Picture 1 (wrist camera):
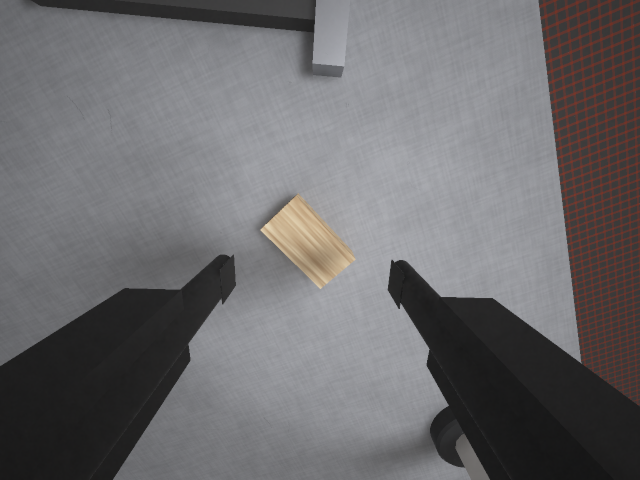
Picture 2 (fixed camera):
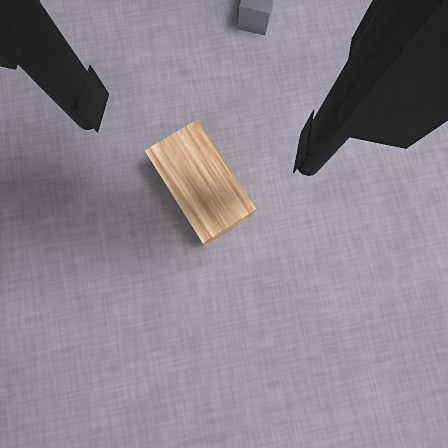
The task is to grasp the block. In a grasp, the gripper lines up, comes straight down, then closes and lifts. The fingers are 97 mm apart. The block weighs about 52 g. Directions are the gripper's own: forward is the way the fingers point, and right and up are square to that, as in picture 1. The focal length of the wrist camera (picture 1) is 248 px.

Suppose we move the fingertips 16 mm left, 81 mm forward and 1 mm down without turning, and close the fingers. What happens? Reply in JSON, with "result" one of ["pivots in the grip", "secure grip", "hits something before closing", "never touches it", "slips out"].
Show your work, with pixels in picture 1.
Open fingertips: (244, 236) and (348, 239)
Their height above the table: 14 mm
Way in: a finger hits the block at (348, 252).
Answer: {"result": "hits something before closing"}

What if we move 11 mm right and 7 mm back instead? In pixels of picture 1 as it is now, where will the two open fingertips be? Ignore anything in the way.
(250, 275) and (410, 279)

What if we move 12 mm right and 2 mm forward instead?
(255, 269) and (407, 274)

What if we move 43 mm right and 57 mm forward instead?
(307, 245) and (420, 248)

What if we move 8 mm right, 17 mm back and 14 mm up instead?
(238, 258) and (415, 264)

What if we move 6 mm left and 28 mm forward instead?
(238, 255) and (370, 259)

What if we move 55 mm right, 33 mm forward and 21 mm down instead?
(320, 280) and (442, 284)

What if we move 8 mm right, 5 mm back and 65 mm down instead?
(249, 362) and (391, 365)
